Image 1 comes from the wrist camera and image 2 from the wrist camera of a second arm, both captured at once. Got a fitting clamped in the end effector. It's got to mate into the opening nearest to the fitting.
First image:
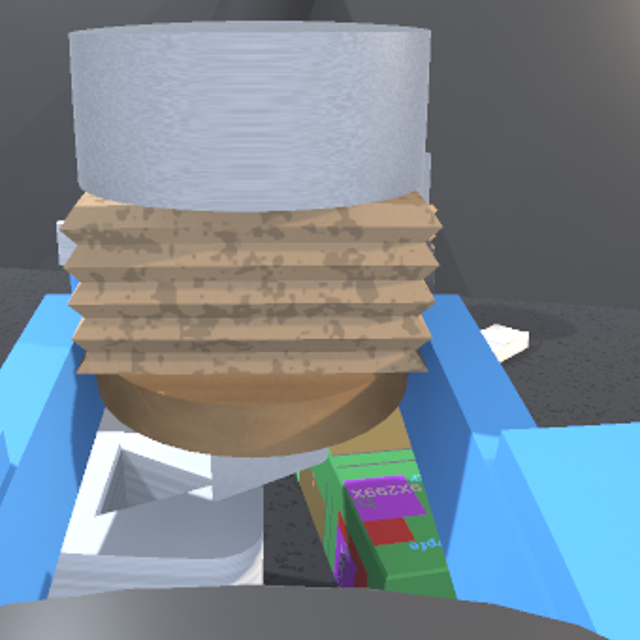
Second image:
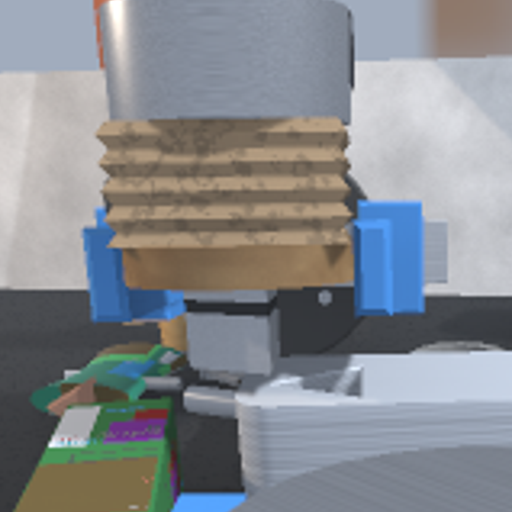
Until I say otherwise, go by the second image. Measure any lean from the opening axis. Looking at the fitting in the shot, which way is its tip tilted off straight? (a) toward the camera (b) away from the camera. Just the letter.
a
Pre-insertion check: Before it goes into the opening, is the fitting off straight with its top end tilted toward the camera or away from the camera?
Its top end is tilted 6° away from the camera.
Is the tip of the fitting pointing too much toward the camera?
Yes
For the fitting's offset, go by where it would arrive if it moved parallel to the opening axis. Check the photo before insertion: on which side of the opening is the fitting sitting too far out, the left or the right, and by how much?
The left, 22 mm
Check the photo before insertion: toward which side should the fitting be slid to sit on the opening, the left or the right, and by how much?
The right, 22 mm
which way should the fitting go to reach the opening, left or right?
right
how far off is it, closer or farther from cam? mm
farther, 3 mm
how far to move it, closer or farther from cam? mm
closer, 3 mm
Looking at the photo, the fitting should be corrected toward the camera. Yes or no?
Yes
